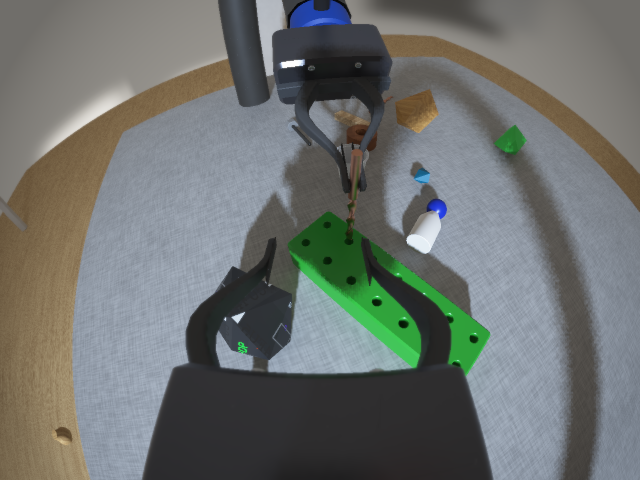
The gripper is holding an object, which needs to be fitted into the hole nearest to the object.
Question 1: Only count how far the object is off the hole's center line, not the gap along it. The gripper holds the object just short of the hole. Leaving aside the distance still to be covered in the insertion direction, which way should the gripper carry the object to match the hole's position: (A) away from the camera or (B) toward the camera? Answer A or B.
B
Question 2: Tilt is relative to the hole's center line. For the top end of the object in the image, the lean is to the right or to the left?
right
